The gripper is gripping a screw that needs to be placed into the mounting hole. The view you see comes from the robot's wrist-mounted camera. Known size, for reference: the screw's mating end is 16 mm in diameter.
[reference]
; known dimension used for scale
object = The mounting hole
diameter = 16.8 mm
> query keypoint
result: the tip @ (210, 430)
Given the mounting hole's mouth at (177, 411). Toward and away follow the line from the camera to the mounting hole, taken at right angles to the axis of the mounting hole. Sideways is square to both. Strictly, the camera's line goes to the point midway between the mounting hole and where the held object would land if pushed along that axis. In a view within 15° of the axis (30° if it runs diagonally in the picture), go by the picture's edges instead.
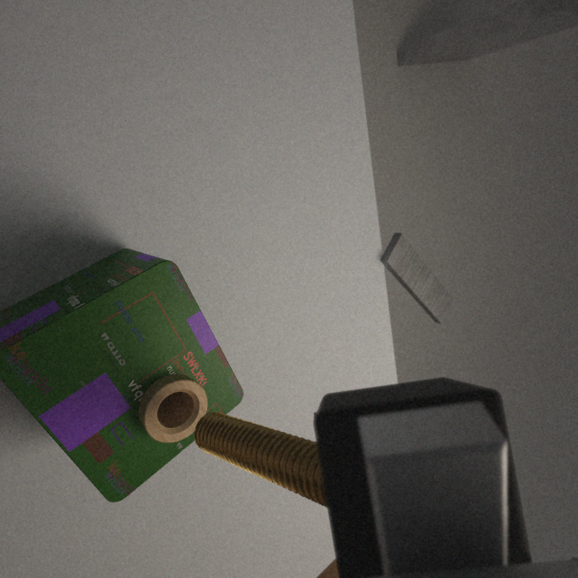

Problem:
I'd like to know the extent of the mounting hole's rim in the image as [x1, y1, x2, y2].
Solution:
[158, 393, 195, 429]

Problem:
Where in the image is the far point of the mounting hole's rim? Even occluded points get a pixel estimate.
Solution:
(188, 422)

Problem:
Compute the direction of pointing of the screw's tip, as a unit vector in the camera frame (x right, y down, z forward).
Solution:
[-0.66, 0.08, 0.75]

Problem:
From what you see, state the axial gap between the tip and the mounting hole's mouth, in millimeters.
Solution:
19.9 mm

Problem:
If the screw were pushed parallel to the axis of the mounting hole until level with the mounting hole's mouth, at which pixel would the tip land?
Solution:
(191, 411)

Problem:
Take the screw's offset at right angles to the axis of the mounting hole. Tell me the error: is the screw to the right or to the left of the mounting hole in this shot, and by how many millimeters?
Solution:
To the right, 4.2 millimeters

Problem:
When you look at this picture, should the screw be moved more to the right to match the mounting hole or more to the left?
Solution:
left

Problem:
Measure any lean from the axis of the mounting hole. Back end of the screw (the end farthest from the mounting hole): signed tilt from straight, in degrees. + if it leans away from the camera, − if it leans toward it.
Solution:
-8°

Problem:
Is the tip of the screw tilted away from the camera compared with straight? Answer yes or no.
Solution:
yes

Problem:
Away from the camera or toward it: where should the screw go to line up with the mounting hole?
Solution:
Toward it

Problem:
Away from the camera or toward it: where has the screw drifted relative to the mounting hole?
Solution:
Away from it

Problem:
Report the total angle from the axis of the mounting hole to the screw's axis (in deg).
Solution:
15°
